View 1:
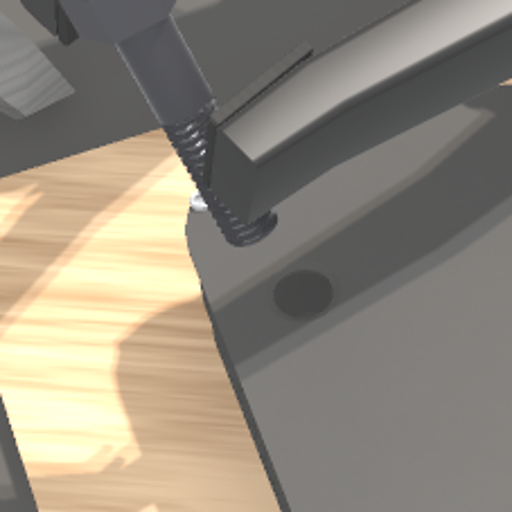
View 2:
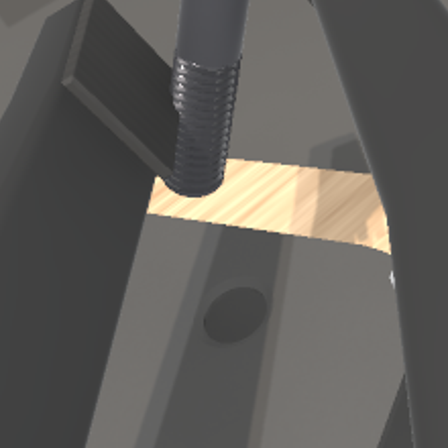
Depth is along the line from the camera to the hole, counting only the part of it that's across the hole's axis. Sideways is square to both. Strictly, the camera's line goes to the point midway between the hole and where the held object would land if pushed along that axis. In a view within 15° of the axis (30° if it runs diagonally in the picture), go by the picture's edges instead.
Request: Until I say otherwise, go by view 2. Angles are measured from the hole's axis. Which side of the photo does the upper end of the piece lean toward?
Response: The right.
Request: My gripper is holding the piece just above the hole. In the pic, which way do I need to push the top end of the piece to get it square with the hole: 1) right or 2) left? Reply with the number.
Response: 2
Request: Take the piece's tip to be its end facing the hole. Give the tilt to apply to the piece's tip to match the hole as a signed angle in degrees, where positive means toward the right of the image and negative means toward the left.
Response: +23°
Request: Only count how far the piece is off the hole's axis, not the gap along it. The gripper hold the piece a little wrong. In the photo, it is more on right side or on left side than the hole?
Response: Right side
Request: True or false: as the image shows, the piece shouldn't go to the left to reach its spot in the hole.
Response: False
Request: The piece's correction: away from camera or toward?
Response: Toward the camera.
